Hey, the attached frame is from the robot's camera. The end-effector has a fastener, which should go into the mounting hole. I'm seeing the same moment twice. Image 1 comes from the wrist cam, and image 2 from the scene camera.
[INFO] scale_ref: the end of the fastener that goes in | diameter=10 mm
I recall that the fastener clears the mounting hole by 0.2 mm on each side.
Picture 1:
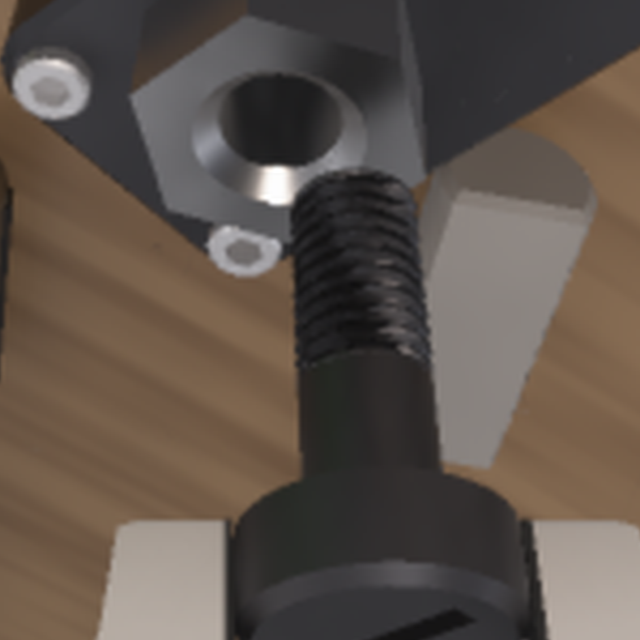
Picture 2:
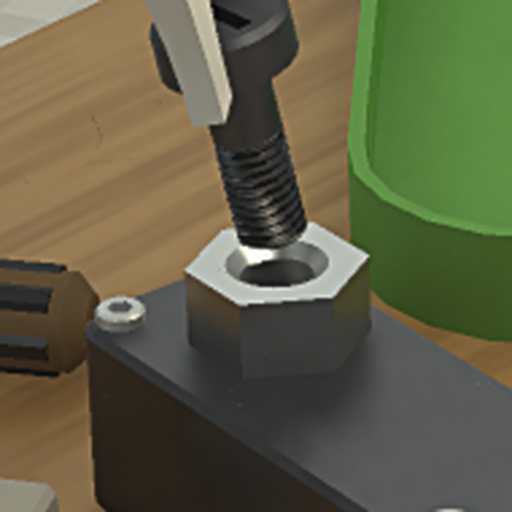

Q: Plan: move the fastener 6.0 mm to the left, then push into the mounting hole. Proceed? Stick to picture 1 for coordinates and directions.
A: No. Swing the fastener's rear end 4 degrees to the left and 10 degrees toward the viewer, pivoting on its tip. Then make that move, and slide it straight in.
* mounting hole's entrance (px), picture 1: (279,137)
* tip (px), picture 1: (352,204)
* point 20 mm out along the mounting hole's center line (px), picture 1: (267,322)
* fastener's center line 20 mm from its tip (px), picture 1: (369,438)
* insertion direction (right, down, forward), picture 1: [0.07, -0.58, 0.81]
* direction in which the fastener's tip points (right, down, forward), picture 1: [0.00, -0.71, 0.71]
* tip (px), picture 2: (272,232)
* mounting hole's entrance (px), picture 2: (277,263)
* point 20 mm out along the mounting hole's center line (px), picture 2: (271,131)
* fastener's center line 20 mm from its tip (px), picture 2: (240,105)
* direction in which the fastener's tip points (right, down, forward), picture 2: [0.24, 0.87, 0.43]
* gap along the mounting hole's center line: 7.8 mm
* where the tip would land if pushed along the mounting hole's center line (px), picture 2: (274,283)
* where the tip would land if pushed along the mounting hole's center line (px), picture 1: (353,137)
